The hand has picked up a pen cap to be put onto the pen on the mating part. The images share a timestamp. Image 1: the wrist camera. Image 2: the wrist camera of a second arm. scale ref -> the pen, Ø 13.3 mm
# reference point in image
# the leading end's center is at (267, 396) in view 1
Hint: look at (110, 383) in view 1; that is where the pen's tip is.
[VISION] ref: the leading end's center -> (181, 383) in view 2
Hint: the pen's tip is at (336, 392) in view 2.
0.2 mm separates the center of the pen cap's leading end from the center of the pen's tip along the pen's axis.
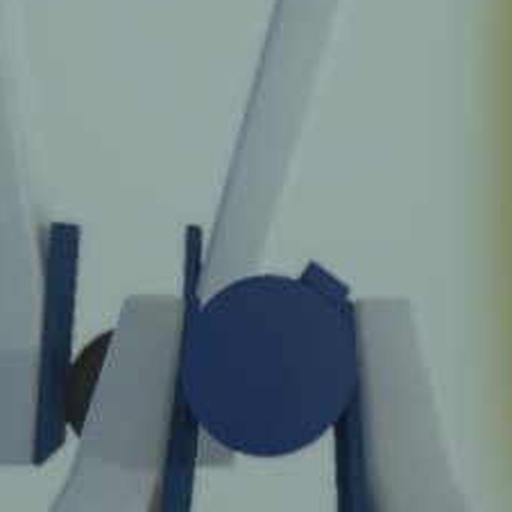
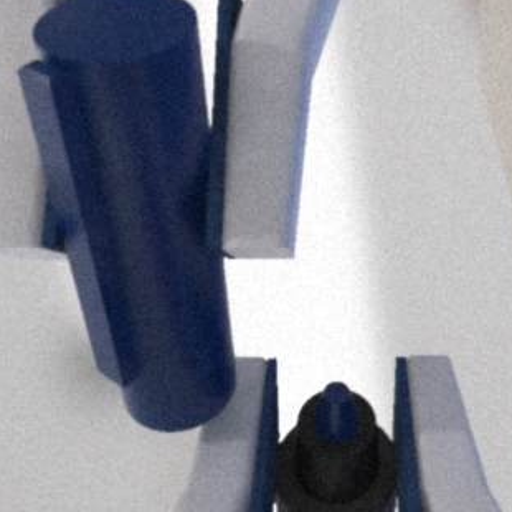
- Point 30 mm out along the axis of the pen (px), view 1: (76, 366)
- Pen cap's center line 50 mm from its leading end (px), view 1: (267, 369)
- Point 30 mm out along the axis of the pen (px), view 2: (337, 237)
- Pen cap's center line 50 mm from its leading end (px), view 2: (128, 87)
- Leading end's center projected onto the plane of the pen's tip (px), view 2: (181, 384)
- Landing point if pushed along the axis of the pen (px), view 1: (267, 396)
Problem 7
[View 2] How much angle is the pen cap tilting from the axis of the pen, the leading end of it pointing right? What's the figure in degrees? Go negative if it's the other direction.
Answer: 0
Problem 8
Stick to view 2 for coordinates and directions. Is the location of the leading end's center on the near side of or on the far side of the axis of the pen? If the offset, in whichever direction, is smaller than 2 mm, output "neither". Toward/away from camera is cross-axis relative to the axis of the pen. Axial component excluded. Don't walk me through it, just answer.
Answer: Far side
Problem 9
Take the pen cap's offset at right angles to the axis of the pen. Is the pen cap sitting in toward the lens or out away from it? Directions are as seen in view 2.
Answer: out
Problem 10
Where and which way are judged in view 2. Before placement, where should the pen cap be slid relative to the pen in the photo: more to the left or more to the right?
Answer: It should be slid more to the right.
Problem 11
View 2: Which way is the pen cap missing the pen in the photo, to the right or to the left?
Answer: It's missing it to the left.
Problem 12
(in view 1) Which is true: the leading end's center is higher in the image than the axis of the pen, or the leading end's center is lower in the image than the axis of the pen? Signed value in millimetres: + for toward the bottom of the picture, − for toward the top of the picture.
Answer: 1.7
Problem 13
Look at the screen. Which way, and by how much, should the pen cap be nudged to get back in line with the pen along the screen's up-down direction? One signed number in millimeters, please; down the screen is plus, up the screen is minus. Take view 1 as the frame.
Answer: -1.7 mm
